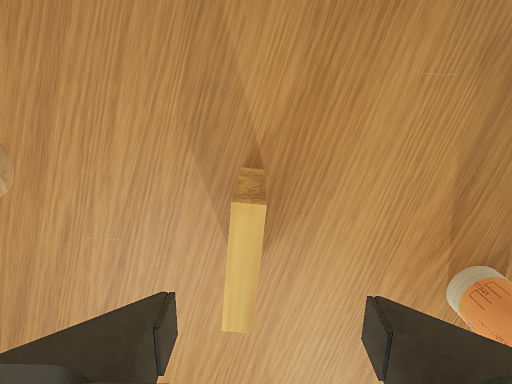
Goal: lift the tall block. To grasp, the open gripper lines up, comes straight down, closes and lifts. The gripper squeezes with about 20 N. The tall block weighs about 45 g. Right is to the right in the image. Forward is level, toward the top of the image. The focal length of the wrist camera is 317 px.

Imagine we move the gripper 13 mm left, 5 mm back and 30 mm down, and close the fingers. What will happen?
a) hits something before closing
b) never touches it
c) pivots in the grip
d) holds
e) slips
b

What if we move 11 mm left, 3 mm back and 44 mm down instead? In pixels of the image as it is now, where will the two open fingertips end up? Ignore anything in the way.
(177, 259) and (312, 262)

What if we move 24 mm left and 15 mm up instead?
(84, 345) and (298, 350)

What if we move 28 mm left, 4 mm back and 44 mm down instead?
(143, 259) and (276, 262)

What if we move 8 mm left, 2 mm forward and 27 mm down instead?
(173, 268) and (325, 271)

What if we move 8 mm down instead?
(182, 299) and (356, 303)

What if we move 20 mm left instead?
(119, 312) and (305, 316)

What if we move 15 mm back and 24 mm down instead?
(193, 306) and (342, 309)
